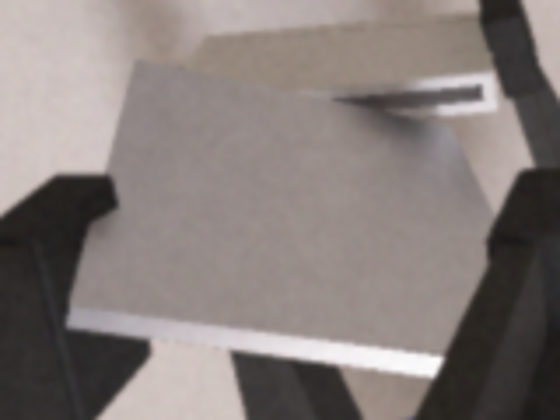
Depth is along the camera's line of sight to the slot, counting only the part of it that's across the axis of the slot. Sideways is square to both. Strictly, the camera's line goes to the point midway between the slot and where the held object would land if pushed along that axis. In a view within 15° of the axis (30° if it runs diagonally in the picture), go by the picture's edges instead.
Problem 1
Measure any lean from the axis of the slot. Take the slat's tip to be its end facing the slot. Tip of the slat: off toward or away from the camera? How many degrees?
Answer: Away, 4°
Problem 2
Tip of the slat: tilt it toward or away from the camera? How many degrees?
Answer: Toward, 4°
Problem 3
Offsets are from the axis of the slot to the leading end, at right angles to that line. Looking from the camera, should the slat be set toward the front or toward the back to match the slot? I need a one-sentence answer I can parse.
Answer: It should be set toward the back.
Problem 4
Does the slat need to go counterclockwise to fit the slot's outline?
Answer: Yes
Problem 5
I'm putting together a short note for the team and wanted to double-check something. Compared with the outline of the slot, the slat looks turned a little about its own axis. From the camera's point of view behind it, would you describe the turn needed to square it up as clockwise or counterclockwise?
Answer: Counterclockwise
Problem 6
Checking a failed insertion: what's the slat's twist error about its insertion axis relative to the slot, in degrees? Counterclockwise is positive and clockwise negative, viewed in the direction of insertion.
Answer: -22°
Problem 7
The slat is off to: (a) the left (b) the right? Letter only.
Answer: a
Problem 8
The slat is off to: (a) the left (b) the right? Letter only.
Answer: a
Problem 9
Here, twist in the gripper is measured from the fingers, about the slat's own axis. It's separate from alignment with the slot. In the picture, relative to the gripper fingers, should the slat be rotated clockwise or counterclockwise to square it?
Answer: It should be rotated counterclockwise.
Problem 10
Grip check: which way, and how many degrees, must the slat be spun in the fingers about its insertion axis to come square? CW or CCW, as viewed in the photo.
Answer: CCW 22°
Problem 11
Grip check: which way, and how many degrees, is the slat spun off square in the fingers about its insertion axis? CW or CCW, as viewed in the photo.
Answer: CW 22°
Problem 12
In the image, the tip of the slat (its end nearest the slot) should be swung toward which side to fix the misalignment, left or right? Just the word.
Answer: right
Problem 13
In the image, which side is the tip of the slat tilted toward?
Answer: Left
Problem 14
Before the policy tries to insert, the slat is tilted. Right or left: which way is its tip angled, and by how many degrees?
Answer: Left, 9 degrees
